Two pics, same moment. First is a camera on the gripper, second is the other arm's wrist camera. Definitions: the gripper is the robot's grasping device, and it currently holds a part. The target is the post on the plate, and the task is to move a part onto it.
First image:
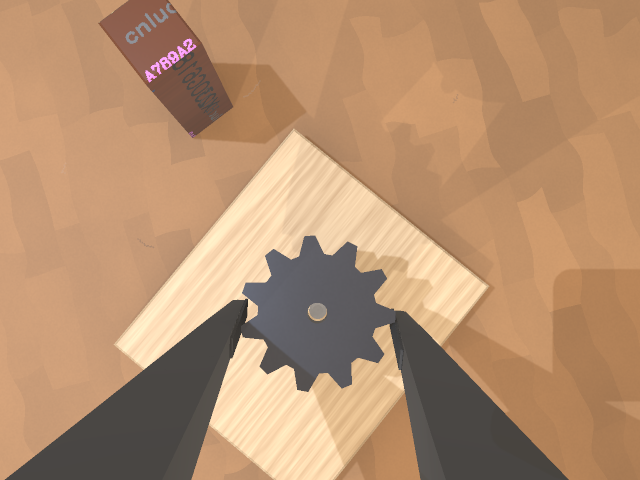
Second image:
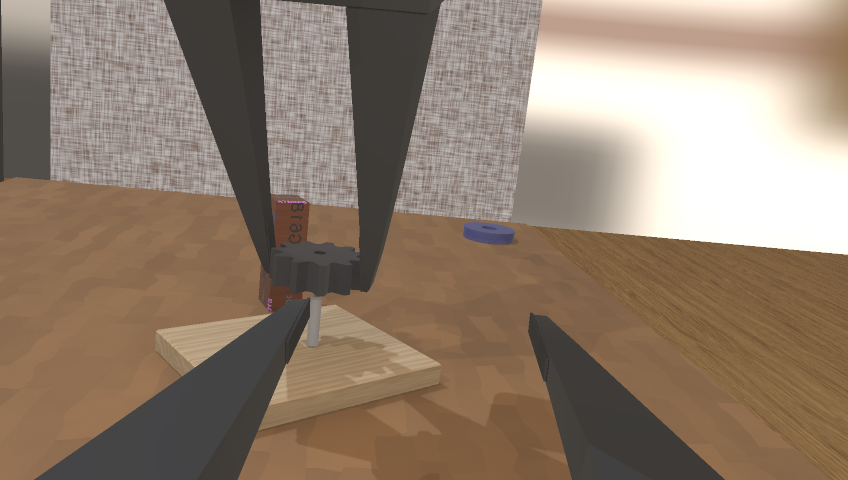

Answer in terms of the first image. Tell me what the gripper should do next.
It's lined up and straight, so slide it straight on.
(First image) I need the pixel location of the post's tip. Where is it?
[317, 310]
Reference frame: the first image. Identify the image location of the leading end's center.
[317, 311]
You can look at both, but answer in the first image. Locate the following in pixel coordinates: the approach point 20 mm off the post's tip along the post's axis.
[317, 313]
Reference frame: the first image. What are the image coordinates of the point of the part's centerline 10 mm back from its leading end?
[317, 312]
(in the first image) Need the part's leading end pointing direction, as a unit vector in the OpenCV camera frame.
[0.00, 0.08, 1.00]
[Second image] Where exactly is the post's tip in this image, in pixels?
[316, 296]
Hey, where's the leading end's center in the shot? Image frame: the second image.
[317, 281]
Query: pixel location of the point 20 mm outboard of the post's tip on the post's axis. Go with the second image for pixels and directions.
[319, 252]
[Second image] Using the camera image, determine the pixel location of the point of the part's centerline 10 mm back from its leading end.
[319, 259]
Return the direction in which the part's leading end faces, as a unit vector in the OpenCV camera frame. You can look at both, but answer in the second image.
[-0.11, 0.97, 0.21]
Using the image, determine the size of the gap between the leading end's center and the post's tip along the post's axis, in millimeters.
6.9 mm
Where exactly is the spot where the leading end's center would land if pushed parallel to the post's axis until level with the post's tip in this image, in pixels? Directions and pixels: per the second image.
[316, 296]
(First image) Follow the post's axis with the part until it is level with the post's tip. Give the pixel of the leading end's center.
[317, 310]
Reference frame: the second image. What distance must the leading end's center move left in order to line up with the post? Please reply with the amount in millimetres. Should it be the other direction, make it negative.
0.0
